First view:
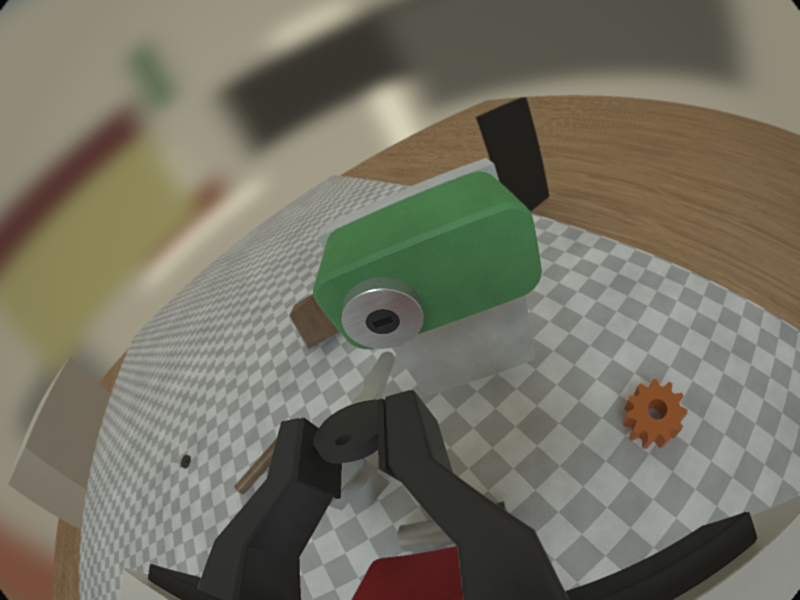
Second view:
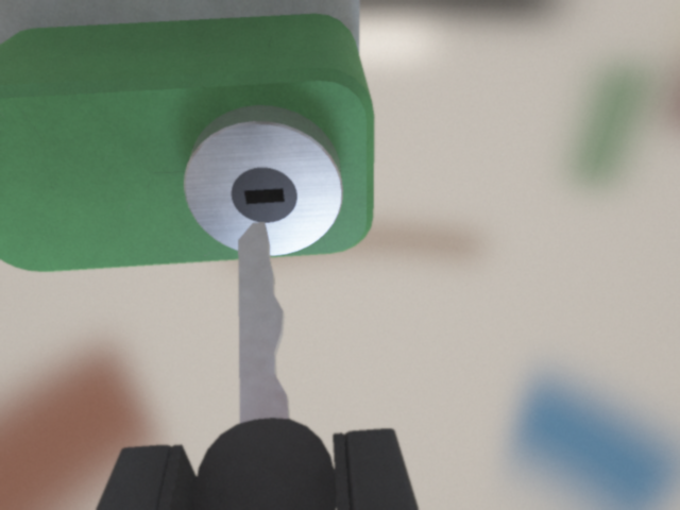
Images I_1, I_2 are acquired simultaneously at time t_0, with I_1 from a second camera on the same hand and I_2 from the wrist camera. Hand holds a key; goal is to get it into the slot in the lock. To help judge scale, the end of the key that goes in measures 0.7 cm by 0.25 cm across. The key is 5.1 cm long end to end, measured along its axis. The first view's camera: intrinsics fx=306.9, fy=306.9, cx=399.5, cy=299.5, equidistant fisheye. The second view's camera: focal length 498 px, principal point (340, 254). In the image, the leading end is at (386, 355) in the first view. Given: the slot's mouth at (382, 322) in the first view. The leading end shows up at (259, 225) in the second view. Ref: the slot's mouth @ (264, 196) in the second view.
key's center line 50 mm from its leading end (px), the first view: (343, 454)
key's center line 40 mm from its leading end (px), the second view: (267, 480)
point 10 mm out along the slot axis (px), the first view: (383, 341)
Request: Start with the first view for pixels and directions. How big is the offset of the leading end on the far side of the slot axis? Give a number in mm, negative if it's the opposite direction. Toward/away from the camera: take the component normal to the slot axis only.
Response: 3
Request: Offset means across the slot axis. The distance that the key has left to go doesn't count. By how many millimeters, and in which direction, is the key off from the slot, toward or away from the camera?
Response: 3 mm away from the camera
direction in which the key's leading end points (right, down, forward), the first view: [0.14, -0.26, 0.95]
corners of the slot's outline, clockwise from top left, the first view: (371, 322), (390, 315), (393, 321), (375, 328)
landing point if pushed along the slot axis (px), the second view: (264, 183)
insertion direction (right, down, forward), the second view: [-0.06, -0.64, 0.77]
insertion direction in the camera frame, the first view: [-0.06, -0.63, 0.77]
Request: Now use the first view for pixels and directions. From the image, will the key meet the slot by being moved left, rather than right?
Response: Yes
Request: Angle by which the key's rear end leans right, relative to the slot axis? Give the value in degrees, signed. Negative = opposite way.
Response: -12
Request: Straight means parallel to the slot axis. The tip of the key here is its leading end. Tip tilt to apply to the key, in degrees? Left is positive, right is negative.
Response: +12°
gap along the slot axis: 14 mm
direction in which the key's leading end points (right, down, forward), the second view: [-0.09, -0.91, 0.40]
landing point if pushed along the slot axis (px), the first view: (385, 327)
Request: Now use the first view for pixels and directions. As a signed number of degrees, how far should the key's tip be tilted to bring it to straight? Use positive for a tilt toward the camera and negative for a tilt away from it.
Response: +24°
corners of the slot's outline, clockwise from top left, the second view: (243, 190), (283, 188), (284, 201), (246, 204)
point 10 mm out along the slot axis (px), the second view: (261, 226)
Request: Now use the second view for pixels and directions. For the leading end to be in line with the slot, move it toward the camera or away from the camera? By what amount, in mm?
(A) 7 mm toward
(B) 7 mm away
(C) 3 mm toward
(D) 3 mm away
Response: D
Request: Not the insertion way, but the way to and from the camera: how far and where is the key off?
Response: 3 mm too close to the camera
